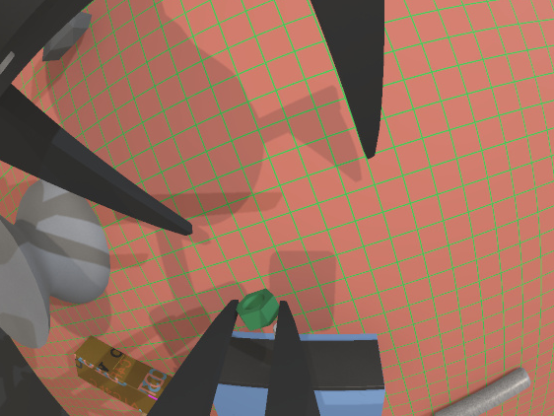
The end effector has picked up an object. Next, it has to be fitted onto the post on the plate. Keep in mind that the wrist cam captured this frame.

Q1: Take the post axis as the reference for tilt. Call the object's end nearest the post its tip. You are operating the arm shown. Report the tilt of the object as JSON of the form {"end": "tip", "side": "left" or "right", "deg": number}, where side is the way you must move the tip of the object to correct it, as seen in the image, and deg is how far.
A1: {"end": "tip", "side": "left", "deg": 19.8}
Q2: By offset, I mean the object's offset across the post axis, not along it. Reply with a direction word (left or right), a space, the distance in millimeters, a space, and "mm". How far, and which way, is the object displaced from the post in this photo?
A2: left 8.5 mm
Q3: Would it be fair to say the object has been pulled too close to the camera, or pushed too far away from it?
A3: pulled
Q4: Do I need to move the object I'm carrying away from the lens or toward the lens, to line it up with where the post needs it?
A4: I need to move it away from the lens.
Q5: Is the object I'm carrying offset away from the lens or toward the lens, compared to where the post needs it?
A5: It's offset toward the lens.
